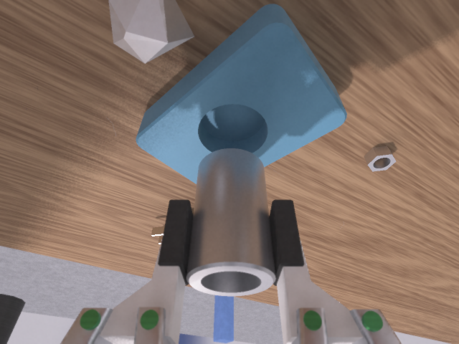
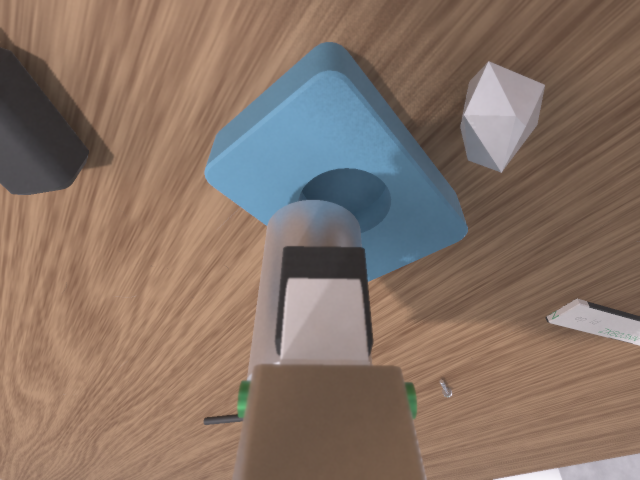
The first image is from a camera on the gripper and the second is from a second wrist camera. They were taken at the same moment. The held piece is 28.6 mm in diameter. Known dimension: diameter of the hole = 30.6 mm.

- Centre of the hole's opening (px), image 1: (232, 133)
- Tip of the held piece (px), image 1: (231, 172)
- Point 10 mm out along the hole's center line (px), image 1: (232, 149)
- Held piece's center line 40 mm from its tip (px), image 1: (231, 261)
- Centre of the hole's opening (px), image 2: (344, 205)
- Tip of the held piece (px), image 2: (313, 234)
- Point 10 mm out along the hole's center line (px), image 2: (345, 227)
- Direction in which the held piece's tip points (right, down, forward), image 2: [0.01, -0.75, 0.66]
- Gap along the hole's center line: 13.8 mm
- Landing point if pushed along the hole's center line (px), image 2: (314, 203)
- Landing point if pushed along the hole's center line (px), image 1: (231, 149)
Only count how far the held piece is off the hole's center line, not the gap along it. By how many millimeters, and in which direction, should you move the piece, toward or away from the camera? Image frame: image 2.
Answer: 1.2 mm away from the camera
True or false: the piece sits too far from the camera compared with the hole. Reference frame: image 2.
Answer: False
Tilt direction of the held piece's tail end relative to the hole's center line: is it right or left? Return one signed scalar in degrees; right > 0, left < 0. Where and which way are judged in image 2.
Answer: 0
